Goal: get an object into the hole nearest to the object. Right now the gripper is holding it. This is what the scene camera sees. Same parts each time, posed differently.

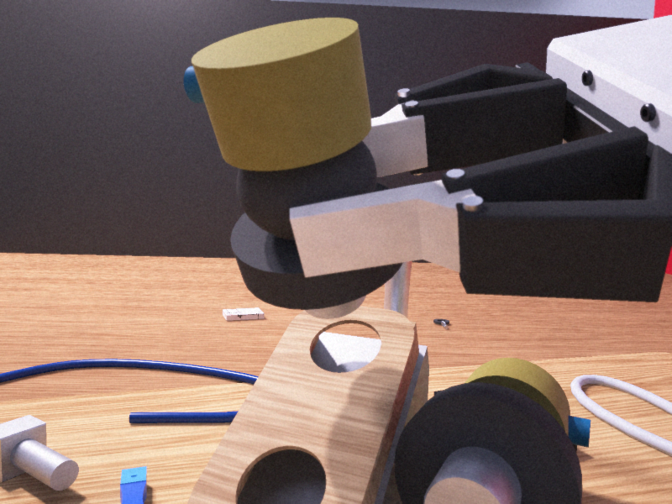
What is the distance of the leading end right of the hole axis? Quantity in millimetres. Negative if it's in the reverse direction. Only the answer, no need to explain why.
0.0
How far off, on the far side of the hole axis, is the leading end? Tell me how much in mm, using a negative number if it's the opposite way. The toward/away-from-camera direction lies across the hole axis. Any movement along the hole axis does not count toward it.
0.0
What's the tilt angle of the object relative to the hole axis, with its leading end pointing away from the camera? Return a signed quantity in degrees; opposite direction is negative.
0

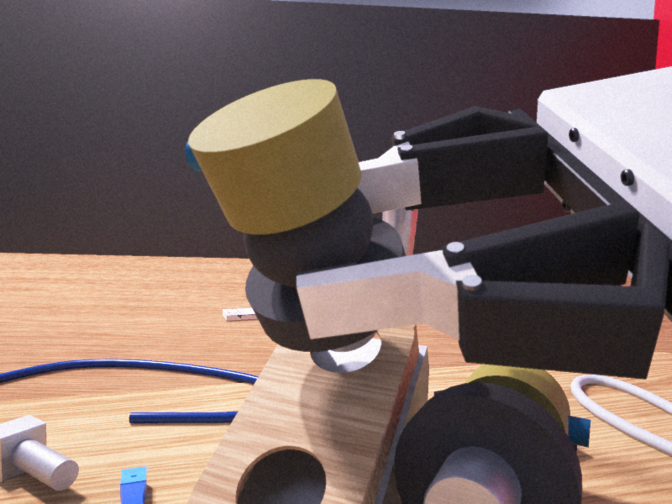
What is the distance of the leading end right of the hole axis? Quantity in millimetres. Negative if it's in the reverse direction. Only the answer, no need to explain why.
2.9
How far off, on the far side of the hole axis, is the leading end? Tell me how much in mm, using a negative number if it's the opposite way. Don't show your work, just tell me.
0.5

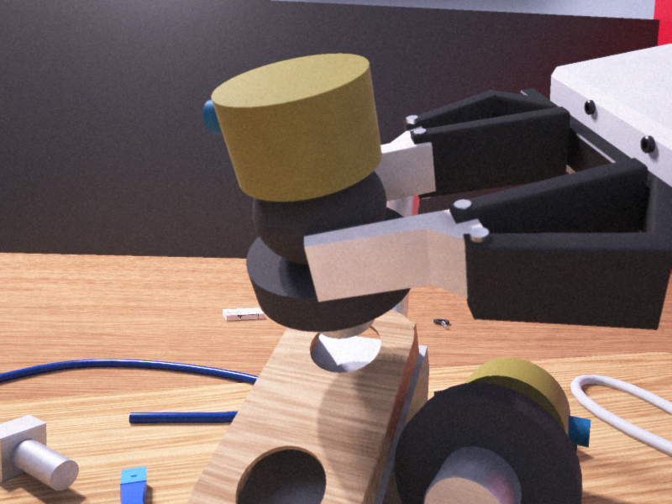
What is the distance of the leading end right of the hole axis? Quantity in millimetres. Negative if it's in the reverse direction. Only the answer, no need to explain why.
2.3
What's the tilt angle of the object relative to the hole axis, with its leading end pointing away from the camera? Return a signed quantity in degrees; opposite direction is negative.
-1

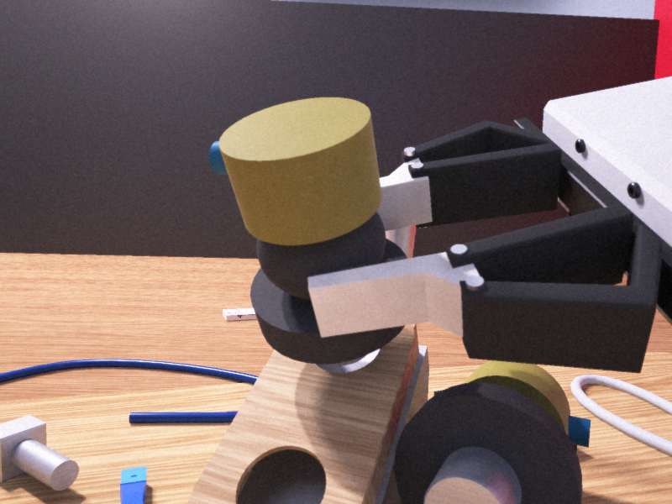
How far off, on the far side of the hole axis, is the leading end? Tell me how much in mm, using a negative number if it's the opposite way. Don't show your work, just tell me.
0.1
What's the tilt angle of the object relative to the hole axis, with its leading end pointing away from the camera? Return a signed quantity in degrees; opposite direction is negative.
0

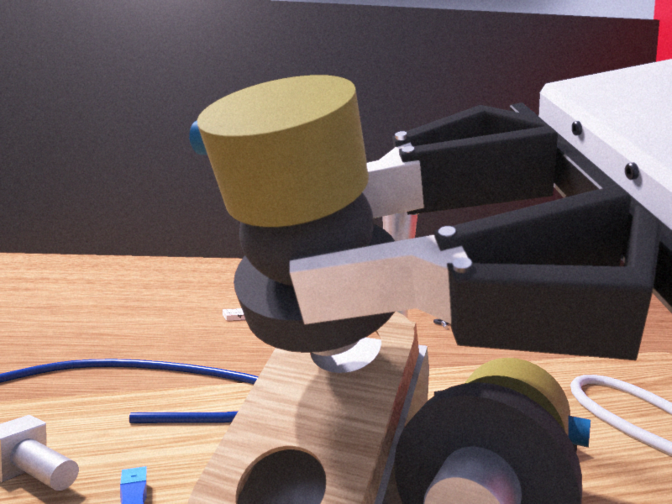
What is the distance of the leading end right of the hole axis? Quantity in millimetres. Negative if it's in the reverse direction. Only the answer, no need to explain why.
-3.5
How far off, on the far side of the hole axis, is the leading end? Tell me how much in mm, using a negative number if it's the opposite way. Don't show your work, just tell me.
-1.8
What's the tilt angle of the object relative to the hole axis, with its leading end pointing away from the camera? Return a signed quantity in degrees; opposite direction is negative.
0

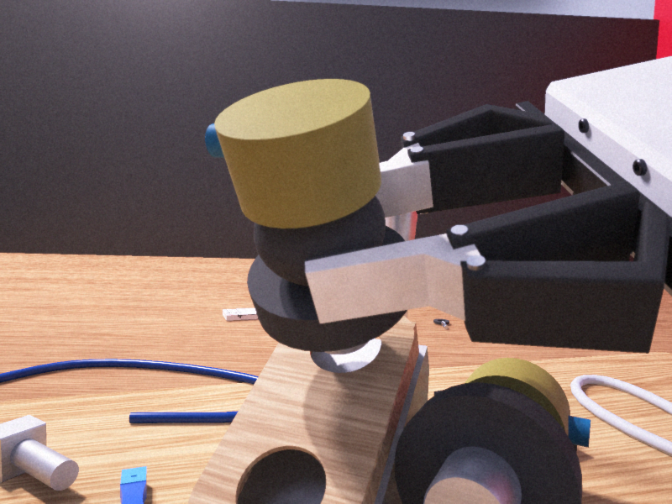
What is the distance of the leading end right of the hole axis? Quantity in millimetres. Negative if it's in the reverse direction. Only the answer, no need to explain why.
0.5
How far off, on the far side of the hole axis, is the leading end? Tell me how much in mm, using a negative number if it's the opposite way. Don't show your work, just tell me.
-0.2
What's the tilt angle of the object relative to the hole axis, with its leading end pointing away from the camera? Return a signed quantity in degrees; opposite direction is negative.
0

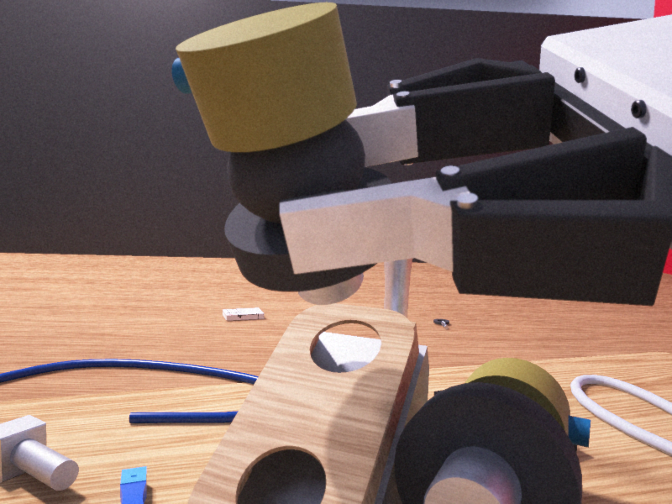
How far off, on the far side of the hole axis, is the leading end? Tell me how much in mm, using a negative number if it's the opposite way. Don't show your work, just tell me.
3.0
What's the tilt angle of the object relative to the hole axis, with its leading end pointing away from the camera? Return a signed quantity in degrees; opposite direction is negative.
-2

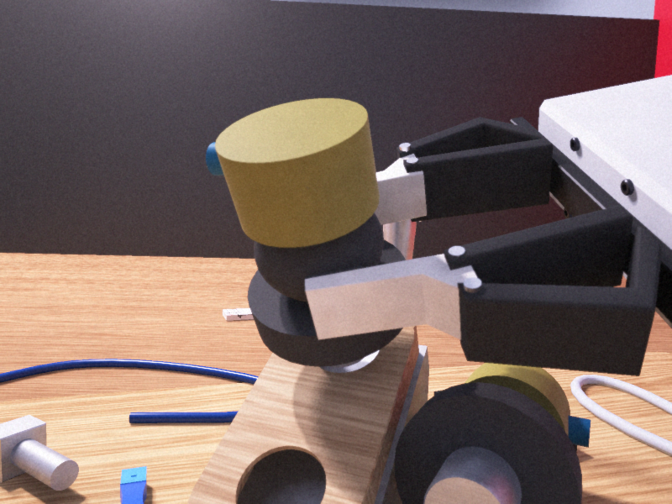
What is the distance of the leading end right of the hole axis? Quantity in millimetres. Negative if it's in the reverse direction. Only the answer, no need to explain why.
-0.9
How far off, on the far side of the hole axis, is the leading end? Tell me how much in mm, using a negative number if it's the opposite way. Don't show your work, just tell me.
-0.8
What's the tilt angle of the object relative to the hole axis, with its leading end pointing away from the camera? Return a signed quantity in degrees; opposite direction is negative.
0
